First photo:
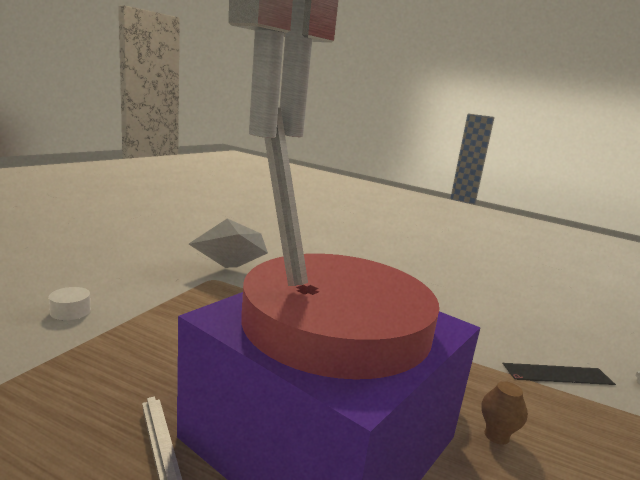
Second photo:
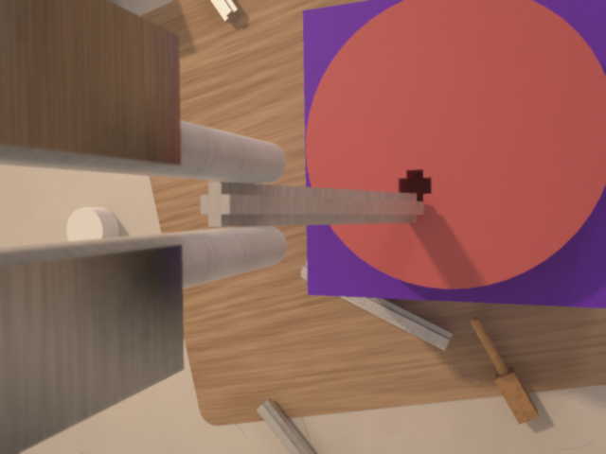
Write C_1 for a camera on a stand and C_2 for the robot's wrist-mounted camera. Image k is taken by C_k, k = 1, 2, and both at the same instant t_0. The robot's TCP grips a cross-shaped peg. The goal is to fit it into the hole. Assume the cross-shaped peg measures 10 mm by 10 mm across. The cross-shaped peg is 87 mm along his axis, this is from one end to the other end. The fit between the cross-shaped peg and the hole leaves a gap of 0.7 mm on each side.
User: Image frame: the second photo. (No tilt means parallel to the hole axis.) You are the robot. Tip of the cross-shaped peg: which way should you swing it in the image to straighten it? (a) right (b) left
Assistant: b
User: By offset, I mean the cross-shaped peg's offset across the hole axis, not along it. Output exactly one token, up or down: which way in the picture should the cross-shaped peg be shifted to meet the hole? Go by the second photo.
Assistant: up
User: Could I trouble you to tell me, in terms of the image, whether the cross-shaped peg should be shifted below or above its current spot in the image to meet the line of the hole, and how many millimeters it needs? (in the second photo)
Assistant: Above, 8 mm
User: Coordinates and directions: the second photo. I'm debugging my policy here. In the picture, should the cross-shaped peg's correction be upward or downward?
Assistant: Upward
